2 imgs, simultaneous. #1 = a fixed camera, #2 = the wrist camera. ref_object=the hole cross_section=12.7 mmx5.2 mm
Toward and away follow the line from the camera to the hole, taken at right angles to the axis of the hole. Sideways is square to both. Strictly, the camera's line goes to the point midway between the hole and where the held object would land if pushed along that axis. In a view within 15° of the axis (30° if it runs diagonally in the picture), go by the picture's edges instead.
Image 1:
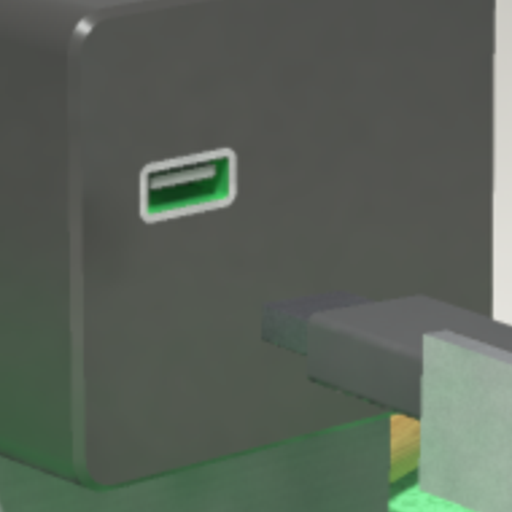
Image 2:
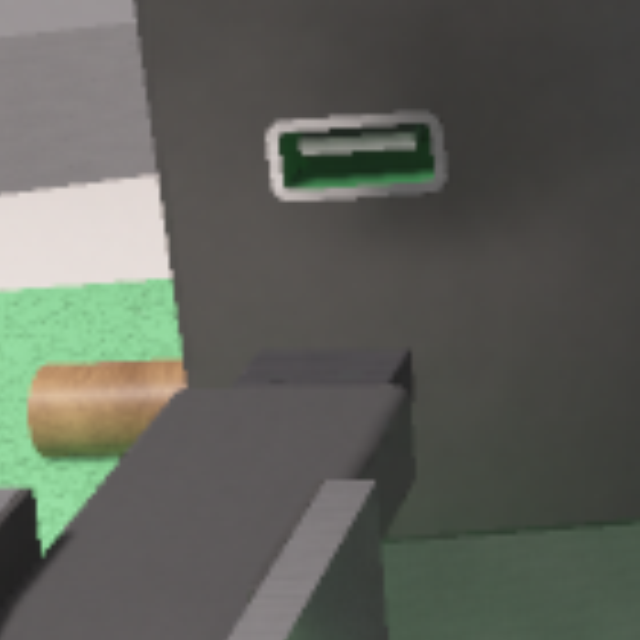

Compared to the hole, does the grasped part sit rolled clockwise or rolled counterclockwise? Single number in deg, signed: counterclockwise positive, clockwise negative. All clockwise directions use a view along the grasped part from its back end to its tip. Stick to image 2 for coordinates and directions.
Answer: -2.2

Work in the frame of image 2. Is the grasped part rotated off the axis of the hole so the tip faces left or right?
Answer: right

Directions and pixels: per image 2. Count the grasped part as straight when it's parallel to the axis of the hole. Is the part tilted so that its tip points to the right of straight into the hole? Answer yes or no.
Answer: yes

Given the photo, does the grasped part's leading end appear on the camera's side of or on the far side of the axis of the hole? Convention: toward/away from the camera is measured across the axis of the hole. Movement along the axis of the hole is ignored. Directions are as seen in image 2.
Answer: far side

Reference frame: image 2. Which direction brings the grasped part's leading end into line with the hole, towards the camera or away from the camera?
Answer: towards
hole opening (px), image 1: [187, 185]
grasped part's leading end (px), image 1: [302, 314]
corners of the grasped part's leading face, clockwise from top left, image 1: [261, 302], [343, 289], [342, 326], [260, 340]
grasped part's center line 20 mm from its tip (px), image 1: [407, 352]
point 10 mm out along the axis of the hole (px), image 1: [241, 201]
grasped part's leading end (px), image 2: [336, 375]
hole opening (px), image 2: [357, 156]
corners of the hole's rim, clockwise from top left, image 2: [277, 132], [429, 122], [436, 180], [284, 191]
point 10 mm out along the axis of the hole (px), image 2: [334, 192]
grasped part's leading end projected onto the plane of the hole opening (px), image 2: [380, 288]
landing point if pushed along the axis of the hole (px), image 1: [192, 279]

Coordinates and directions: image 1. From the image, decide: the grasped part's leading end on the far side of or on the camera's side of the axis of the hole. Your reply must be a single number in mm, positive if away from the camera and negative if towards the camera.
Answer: 5.3
